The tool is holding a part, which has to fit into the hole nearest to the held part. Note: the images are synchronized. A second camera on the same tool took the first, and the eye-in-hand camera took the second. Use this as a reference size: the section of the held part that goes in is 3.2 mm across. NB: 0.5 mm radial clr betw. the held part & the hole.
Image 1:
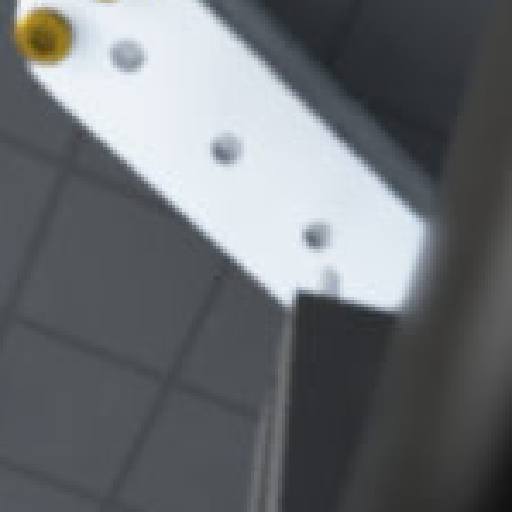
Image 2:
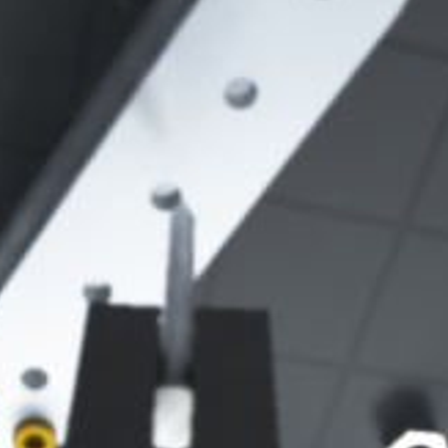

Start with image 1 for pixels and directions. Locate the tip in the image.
(326, 266)
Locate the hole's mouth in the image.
(318, 236)
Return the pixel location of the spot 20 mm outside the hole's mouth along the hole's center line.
(318, 310)
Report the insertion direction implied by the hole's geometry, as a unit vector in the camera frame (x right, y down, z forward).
[0.01, -0.60, 0.80]
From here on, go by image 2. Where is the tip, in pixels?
(183, 201)
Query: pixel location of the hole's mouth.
(166, 197)
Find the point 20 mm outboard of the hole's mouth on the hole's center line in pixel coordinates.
(179, 274)
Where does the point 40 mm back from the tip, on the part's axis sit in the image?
(173, 403)
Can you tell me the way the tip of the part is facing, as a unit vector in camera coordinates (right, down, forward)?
[0.01, -0.56, 0.83]
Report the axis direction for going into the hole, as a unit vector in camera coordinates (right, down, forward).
[-0.10, -0.53, 0.84]
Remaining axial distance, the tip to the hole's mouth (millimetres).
4.4 mm
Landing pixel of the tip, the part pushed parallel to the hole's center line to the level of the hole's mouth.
(180, 186)
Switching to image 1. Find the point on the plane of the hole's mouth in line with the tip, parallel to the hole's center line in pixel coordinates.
(326, 250)
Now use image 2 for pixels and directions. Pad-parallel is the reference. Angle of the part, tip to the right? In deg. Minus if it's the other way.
0
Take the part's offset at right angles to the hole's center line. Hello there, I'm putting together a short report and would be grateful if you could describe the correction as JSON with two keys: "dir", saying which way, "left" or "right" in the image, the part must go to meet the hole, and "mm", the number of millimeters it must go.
{"dir": "left", "mm": 2.0}
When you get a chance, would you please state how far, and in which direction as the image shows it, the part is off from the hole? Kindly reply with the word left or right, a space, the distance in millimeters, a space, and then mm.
right 2.0 mm
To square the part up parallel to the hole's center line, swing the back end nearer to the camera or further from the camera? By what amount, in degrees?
nearer, 1°
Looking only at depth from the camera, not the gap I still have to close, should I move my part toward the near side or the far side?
Toward the far side.
